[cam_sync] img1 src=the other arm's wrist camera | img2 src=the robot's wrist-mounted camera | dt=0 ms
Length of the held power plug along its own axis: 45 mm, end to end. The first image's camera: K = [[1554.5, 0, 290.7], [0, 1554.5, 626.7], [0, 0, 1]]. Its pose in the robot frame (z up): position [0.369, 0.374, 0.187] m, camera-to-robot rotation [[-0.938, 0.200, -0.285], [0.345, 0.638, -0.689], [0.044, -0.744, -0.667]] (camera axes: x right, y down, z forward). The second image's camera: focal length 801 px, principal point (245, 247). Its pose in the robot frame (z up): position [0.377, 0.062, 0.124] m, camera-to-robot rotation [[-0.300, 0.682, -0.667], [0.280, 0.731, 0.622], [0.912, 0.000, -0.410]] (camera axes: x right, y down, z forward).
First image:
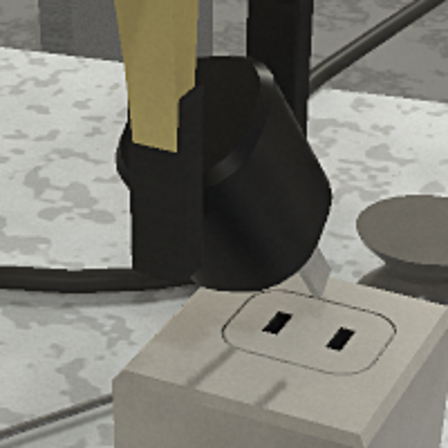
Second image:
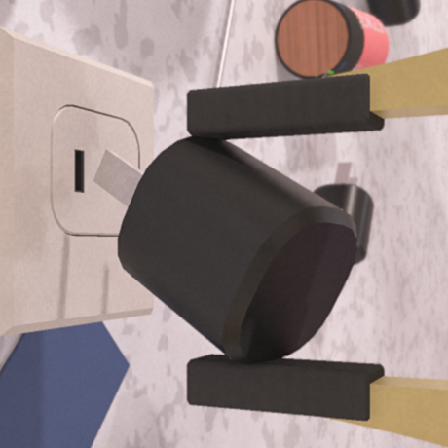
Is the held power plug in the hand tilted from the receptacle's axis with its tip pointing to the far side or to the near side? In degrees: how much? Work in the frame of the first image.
Far side, 23°
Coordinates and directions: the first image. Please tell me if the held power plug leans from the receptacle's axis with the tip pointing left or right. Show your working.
Tip at (292, 283)
30 mm back along its center line: (227, 177)
If it were straight, that would be at (300, 127)
The difference has a component of 69.7 px left
At about 5.91 px/mm, that's 69.7 / 5.91 = 11.8 mm
Its rear end leans asin(11.8 / 30) = 23° that way, so its tip points right
=> Right
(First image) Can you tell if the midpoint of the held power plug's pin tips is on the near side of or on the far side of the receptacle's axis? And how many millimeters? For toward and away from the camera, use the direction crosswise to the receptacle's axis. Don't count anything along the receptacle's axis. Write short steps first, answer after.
The first image: tip at (292, 283), receptacle at (309, 330)
The second image: tip at (127, 169), receptacle at (99, 174)
Let g be the gap along the axis, d the offset away from the first image's camera, and s the offset to the right in the first image
s ≈ -3.5 mm
In the first image it looks 8.4 mm out along the axis: 0.86 g + 0.52 d = 8.4
In the second image it looks -0.6 mm across the axis (down is positive): -0.97 d - 0.25 s = -0.6
Solving: g = 8.8 mm, d = 1.5 mm
=> Far side, 1.5 mm
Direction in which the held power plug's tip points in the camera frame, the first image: [0.37, 0.41, 0.83]
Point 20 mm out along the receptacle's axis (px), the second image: (190, 169)
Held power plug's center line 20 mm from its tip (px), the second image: (196, 219)
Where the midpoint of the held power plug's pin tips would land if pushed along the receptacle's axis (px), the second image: (87, 171)
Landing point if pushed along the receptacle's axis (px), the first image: (290, 325)
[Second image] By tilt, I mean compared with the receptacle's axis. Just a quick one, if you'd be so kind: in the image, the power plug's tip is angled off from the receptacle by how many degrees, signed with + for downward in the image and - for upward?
-27°
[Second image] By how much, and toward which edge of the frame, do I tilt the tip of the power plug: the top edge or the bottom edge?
27° toward the bottom edge
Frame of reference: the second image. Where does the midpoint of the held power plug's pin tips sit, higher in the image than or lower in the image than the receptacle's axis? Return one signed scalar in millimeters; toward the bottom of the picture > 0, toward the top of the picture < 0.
-0.6
